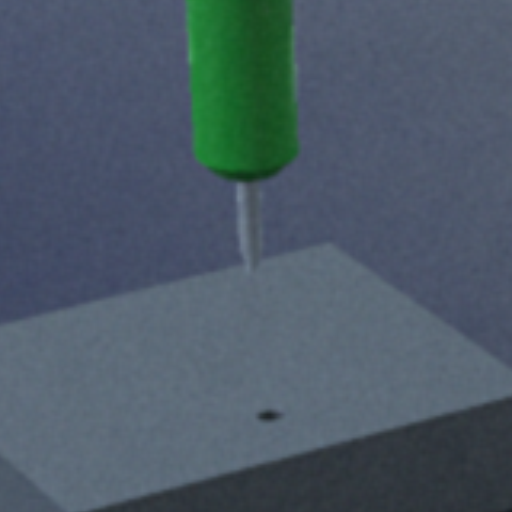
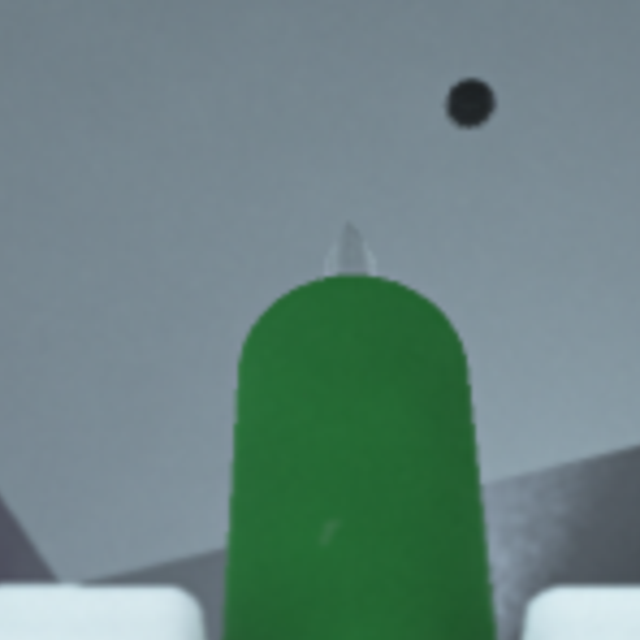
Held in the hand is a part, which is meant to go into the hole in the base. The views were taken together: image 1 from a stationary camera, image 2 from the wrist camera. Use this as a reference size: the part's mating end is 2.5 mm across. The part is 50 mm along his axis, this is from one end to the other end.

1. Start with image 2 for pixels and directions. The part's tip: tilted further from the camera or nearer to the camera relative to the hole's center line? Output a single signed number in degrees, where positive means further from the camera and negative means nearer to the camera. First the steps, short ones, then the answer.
If it were straight, the part would be seen about 31° from end-on
It's seen about 28° from end-on
Its back end leans 31 - 28 = 3° nearer to the camera, so its tip points further from the camera
Final answer: 3
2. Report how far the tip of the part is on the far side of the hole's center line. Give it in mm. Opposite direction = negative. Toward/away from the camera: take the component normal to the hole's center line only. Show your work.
Image 2: tip at x=349, y=225, hole at x=470, y=104
Image 1: tip at x=252, y=278, hole at x=270, y=415
Let g be the gap along the axis, d the offset away from image 2's camera, and s the offset to the right in image 2
s ≈ -7.1 mm
In image 2 it looks 5.0 mm out along the axis: 0.46 g + 0.88 d + 0.07 s = 5.0
In image 1 it looks 14.9 mm out along the axis: 0.92 g - 0.06 d - 0.39 s = 14.9
Solving: g = 13.1 mm, d = -0.6 mm
Final answer: -0.6
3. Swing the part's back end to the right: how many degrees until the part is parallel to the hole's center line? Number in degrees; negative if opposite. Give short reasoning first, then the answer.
Tip at x=349, y=225
30 mm back along its center line: x=358, y=597
If it were straight, that would be at x=345, y=625
The difference has a component of 15.5 px to the right
At about 23.63 px/mm, that's 15.5 / 23.63 = 0.7 mm
Its back end leans asin(0.7 / 30) = 1° that way, so its tip points to the left
Final answer: -1
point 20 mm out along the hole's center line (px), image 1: x=252, y=243
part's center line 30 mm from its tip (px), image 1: x=240, y=16
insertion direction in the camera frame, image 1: [0.04, 0.89, 0.46]
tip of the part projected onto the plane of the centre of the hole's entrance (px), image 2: x=350, y=100
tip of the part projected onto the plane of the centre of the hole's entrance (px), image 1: x=264, y=389
